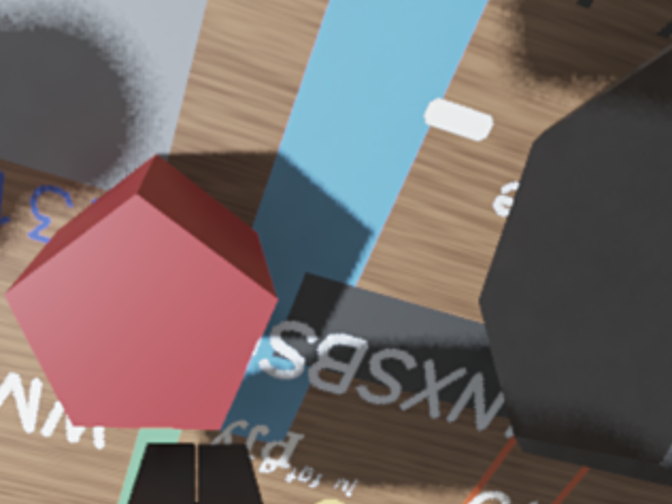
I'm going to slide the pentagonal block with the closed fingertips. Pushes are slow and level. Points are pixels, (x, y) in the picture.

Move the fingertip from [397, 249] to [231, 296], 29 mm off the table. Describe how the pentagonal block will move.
It slides along with almost no turn.
